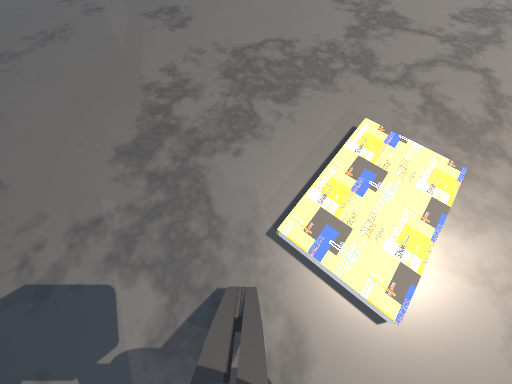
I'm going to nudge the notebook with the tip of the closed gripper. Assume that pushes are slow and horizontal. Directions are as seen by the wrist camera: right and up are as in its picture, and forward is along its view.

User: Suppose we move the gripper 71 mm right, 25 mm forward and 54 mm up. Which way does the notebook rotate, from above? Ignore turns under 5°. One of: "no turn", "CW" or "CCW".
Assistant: CW

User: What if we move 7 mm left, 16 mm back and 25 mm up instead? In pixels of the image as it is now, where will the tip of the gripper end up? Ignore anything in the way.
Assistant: (227, 261)

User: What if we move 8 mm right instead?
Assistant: (255, 293)

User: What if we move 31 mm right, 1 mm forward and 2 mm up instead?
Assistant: (293, 288)

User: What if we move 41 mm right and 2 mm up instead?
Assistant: (309, 289)

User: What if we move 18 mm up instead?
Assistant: (242, 263)
